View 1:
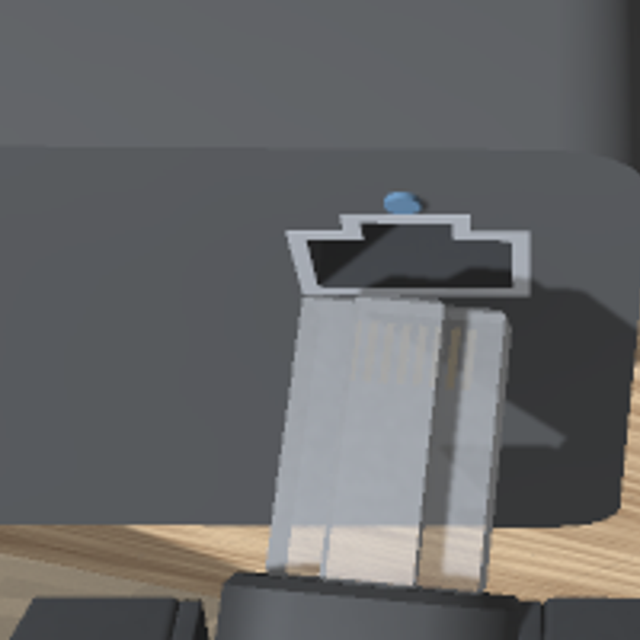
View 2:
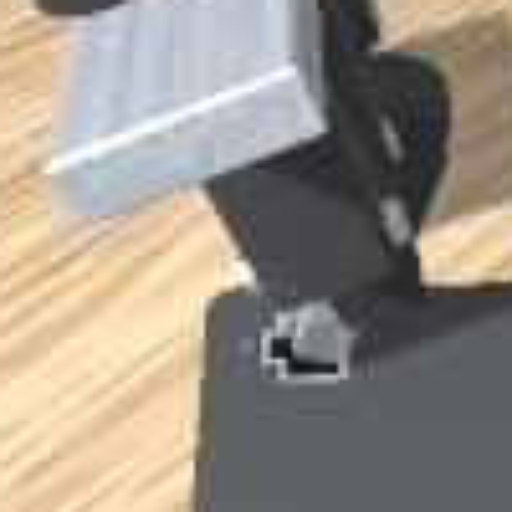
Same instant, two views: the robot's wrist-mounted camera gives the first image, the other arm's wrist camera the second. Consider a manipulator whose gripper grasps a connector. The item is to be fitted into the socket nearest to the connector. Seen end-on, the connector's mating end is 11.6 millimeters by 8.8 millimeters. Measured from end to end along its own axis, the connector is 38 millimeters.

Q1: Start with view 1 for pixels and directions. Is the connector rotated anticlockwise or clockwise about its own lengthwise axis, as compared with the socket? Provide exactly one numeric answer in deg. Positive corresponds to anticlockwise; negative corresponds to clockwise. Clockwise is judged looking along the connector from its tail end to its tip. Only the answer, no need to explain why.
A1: 1

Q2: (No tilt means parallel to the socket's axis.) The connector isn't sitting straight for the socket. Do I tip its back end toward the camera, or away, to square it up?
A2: Toward

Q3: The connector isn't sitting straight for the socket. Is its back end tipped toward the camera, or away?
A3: Away

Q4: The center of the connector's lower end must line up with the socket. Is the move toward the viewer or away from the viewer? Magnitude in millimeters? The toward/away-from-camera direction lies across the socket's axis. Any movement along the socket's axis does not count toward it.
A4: Toward, 1 mm

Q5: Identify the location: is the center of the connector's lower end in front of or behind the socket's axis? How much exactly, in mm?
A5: Behind, 1 mm

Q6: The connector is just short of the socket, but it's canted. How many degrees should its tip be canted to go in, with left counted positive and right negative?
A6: +3°

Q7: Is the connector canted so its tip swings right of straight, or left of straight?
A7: Right
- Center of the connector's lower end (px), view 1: x=410, y=309
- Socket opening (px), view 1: x=412, y=264
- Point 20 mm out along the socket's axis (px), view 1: x=390, y=621
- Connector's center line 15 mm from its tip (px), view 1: x=378, y=584
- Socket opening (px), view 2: x=312, y=346
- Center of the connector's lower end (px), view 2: x=318, y=331
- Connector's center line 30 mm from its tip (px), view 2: x=387, y=145
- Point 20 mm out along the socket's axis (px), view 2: x=311, y=218
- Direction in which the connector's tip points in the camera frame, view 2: [-0.24, 0.65, 0.72]
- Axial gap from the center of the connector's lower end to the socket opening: 3 mm
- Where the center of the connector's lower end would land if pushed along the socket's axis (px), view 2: x=318, y=346
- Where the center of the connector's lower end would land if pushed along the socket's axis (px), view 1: x=412, y=269

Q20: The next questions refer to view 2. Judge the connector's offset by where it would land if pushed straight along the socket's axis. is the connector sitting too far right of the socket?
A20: yes

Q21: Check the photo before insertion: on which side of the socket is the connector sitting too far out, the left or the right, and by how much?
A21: The right, 1 mm

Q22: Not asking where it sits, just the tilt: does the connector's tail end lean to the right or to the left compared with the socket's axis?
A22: Right

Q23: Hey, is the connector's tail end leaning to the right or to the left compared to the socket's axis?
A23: Right
